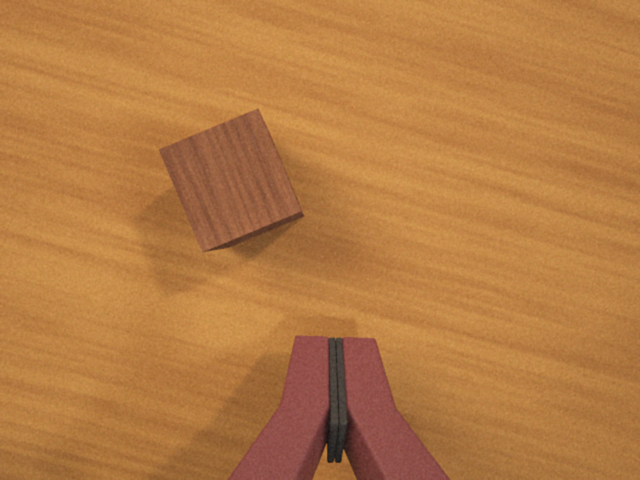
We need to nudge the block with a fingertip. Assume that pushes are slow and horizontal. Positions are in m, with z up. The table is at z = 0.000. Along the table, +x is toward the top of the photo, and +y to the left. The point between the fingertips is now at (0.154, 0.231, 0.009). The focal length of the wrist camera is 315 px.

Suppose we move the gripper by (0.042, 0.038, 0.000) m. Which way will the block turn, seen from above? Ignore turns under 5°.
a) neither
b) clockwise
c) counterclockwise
b

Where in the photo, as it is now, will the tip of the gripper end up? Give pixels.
(206, 216)

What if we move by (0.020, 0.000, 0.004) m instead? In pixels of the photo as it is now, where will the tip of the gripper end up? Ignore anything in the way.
(334, 293)
